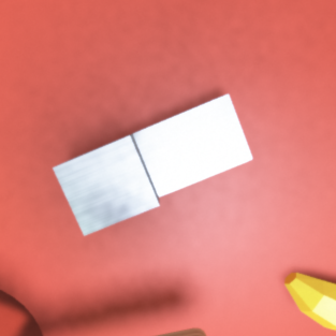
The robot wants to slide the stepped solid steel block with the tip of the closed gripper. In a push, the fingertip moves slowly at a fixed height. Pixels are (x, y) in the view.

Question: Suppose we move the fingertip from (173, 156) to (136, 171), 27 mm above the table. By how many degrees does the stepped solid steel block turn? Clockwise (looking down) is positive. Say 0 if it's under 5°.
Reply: 0
